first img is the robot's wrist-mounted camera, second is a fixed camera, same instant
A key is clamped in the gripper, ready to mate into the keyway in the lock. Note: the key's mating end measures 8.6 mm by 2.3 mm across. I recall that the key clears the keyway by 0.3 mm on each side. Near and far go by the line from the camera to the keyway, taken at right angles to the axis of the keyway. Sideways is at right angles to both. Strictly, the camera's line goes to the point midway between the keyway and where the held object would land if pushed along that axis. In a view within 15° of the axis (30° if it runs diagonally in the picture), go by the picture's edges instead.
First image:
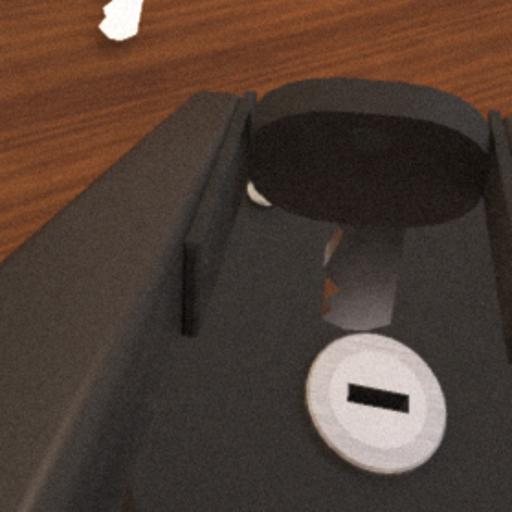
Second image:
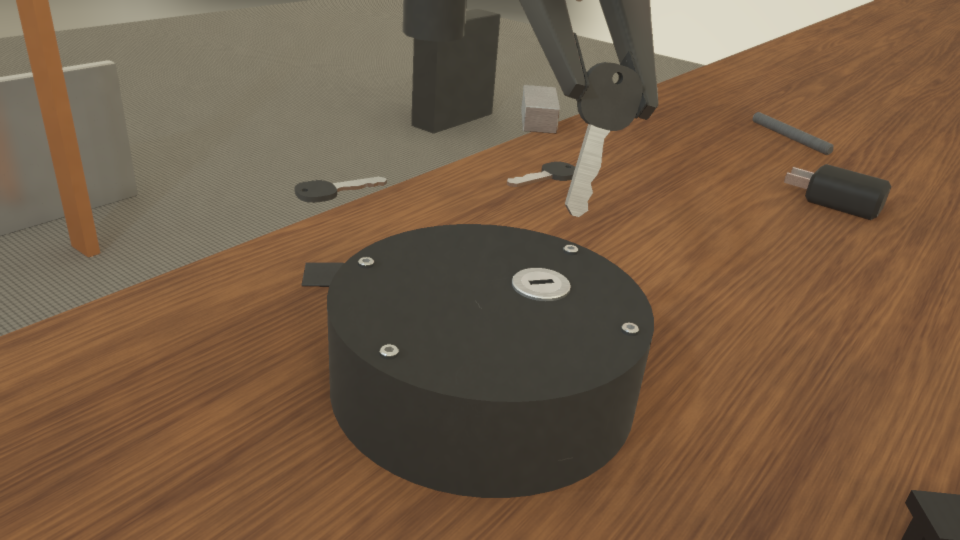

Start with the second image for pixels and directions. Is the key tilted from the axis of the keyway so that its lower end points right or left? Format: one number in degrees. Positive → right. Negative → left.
-8
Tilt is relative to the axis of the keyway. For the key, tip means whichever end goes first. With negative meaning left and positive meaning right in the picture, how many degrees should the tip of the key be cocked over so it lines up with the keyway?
8°
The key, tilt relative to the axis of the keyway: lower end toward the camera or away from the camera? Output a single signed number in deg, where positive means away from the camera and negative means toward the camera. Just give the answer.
-19
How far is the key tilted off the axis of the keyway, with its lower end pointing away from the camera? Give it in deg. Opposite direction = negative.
-19
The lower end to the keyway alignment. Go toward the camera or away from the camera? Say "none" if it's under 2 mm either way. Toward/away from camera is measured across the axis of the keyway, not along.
toward
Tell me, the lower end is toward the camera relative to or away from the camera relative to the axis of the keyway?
away
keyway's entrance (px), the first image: (378, 398)
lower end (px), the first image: (355, 320)
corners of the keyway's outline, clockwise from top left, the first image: (347, 382), (408, 394), (408, 414), (346, 402)
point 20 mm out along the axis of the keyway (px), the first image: (426, 323)
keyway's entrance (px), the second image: (541, 281)
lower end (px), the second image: (574, 215)
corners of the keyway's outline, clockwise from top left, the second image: (527, 280), (552, 278), (554, 283), (530, 284)
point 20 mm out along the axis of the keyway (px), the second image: (548, 232)
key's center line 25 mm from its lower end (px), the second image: (595, 146)
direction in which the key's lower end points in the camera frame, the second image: [-0.26, 0.94, 0.21]
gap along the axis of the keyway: 23.9 mm
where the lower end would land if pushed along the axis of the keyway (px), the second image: (565, 273)
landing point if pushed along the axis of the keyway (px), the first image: (302, 413)
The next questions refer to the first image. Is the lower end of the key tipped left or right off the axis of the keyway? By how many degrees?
right, 8°
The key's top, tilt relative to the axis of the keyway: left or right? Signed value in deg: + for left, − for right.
8
